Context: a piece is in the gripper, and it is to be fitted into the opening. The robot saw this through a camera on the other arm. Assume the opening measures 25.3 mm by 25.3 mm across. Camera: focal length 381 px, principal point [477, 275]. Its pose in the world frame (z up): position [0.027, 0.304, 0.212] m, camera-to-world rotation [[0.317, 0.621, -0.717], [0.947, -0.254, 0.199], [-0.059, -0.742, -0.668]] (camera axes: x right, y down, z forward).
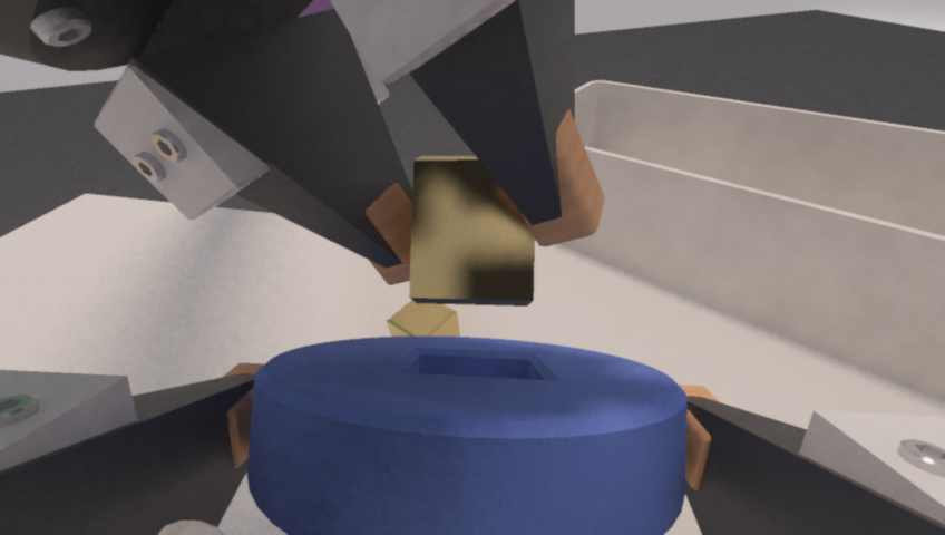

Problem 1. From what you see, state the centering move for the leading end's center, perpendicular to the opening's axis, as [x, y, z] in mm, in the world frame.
[-3.5, 1.2, -3.7]

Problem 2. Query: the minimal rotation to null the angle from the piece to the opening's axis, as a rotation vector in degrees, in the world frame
[-1, 1, -1]

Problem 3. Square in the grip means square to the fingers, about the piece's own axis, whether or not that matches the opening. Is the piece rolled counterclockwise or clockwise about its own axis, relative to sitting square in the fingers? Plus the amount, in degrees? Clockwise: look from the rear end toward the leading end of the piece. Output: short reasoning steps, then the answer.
Across its leading end, its midline runs from [428, 302] to [525, 305]
Square in the fingers, that would run from [439, 302] to [519, 305]
So it's rolled about 30° counterclockwise
Answer: Counterclockwise, 30°

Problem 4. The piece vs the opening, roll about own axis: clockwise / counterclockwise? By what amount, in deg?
Clockwise, 6°

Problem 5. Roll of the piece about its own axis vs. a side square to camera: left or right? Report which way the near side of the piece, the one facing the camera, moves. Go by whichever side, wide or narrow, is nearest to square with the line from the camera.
Left

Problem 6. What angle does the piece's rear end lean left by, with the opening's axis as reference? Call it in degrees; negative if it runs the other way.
+1

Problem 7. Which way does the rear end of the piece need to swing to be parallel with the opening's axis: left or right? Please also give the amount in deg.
Right, 1°

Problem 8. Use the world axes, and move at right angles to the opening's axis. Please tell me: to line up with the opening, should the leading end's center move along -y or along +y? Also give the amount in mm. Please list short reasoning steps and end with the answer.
Move right ≈ 0.2 mm, along [0.35, 0.93, -0.09]
Move farther from the camera ≈ 5.2 mm, along [-0.69, 0.19, -0.70]
y: 0.2 × 0.93 + 5.2 × 0.19 = 1.2 mm
Answer: +y, 1.2 mm

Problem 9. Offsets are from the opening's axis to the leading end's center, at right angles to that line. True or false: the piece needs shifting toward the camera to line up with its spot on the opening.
False

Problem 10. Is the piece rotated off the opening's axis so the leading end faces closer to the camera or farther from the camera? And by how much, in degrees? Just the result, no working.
0°

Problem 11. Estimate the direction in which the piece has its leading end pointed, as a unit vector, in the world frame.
[0.65, -0.29, -0.71]
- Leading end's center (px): [476, 303]
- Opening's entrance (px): [474, 360]
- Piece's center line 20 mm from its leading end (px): [479, 197]
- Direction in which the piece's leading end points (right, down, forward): [-0.03, 1.00, -0.05]
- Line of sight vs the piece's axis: 88°
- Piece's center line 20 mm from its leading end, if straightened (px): [481, 197]
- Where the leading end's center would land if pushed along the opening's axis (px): [473, 365]
